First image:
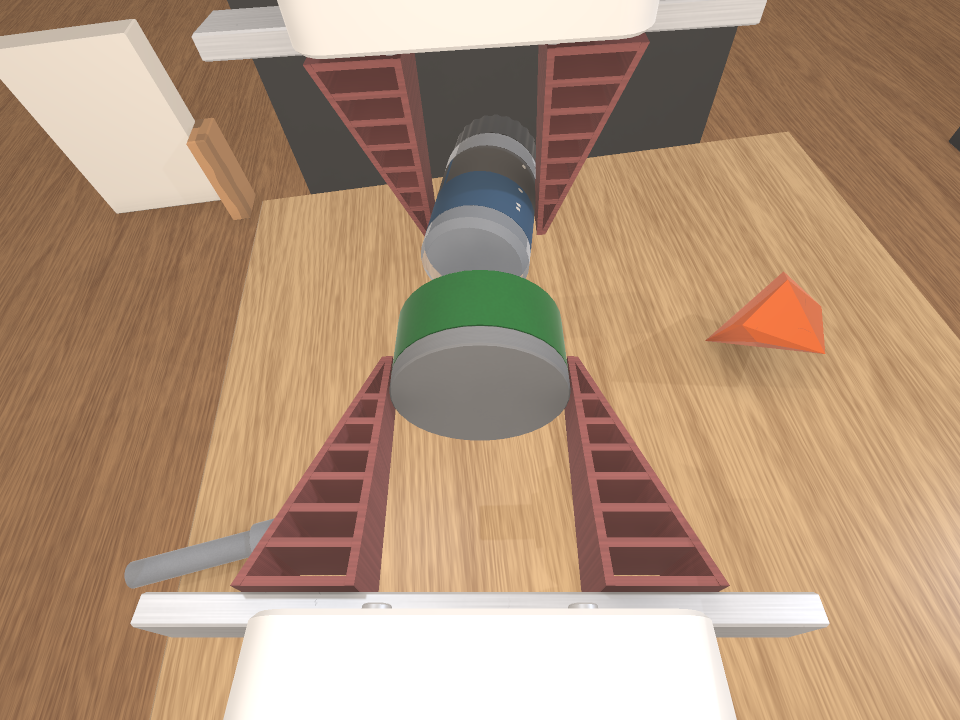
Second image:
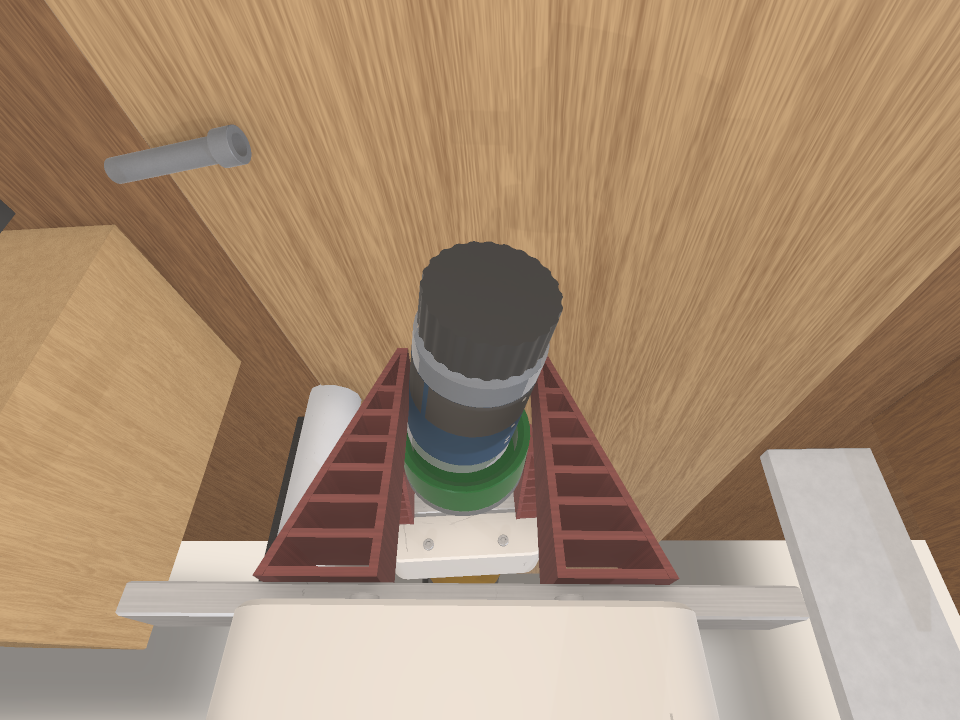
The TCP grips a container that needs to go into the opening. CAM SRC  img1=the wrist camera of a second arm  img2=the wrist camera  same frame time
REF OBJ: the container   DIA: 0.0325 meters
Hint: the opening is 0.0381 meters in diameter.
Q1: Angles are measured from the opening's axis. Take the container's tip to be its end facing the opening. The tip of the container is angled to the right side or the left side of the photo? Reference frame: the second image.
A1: It is angled to the left side.
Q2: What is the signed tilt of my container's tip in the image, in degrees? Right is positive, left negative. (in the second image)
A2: -7.4°
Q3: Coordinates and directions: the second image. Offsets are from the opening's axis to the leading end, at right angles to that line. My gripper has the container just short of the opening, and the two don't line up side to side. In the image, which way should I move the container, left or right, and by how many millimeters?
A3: Right, 1.7 mm
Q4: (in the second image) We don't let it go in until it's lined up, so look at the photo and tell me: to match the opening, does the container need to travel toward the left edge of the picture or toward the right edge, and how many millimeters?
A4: Toward the right edge, 1.7 mm
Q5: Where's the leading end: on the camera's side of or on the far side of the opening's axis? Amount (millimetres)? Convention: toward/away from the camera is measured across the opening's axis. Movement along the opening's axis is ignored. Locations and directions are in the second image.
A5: 8.1 mm to the camera's side
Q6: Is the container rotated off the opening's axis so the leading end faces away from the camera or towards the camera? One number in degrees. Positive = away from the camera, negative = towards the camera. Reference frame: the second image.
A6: -0.9
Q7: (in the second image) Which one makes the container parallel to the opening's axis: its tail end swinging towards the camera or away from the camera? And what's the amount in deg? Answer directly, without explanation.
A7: 0.9° towards
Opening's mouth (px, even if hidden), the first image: (479,328)
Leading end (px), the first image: (473,267)
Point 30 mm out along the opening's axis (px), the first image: (479,258)
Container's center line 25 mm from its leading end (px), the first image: (484,215)
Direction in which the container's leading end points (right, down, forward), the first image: [-0.13, 0.79, -0.60]
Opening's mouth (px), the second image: (464,428)
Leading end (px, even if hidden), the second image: (458,426)
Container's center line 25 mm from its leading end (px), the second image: (469,382)
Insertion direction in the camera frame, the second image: [-0.02, 0.58, 0.81]
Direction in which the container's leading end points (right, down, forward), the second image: [-0.15, 0.59, 0.79]
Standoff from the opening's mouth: 16.8 mm
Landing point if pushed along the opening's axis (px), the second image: (459,449)
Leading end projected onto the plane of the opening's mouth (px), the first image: (473,309)
